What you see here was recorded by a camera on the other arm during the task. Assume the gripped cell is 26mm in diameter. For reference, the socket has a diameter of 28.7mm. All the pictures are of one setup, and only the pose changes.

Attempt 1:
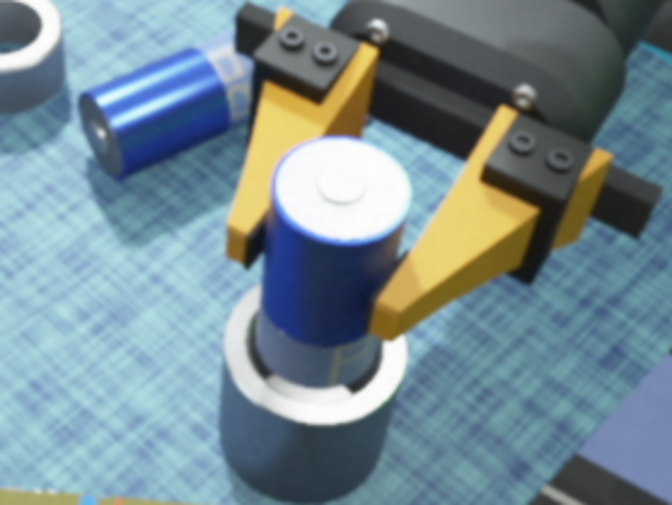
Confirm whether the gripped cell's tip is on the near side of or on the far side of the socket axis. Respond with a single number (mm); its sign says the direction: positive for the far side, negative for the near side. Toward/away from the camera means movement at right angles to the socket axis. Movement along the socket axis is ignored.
0

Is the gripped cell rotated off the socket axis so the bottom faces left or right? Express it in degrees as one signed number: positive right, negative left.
0

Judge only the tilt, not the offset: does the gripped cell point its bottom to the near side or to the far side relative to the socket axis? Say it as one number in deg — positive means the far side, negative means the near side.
0
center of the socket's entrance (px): (315, 343)

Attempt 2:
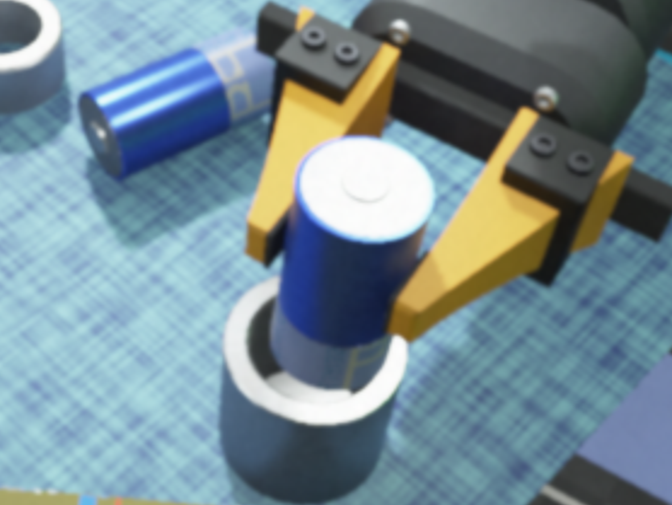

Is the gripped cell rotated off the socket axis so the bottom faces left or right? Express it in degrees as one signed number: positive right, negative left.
-1

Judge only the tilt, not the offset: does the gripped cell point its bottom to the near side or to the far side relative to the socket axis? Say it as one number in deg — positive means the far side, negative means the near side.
-2
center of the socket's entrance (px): (315, 343)

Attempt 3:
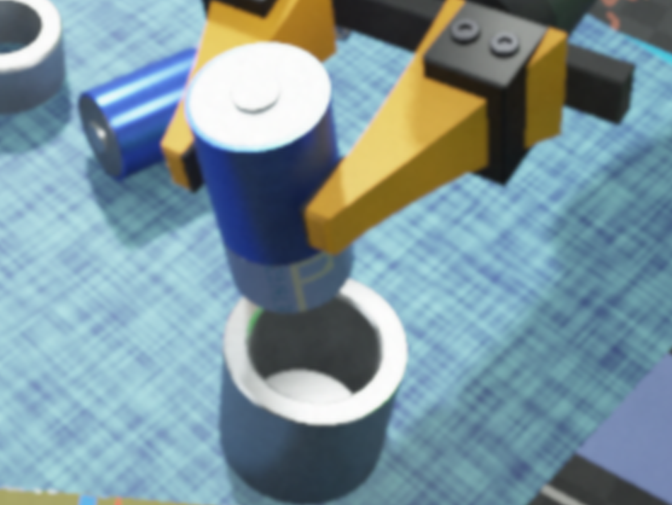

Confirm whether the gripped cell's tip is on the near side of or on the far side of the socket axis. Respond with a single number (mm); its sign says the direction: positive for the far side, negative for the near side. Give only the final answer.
6

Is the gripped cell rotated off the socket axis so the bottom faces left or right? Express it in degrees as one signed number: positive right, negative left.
12

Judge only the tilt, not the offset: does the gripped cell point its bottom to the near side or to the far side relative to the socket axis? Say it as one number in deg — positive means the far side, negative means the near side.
2
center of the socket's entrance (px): (315, 343)

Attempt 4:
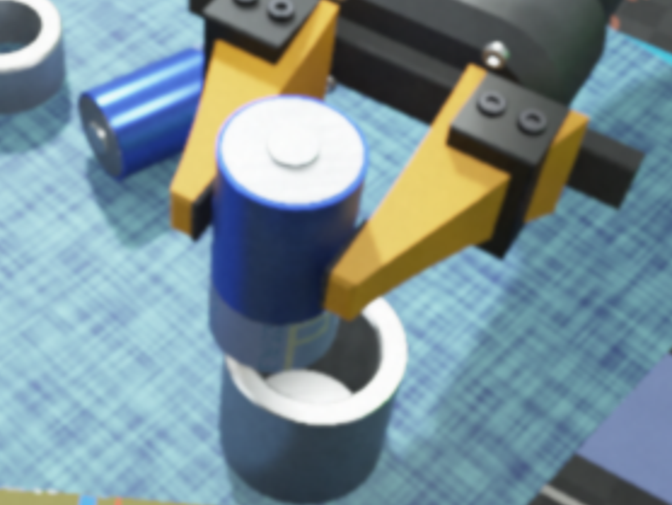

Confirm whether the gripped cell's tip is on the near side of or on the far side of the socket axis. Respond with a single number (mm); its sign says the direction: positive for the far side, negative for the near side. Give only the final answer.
-9

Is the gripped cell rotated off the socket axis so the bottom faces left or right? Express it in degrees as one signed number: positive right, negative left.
0

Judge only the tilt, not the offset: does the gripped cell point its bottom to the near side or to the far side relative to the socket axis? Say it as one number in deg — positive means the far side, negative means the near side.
0
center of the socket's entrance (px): (315, 343)
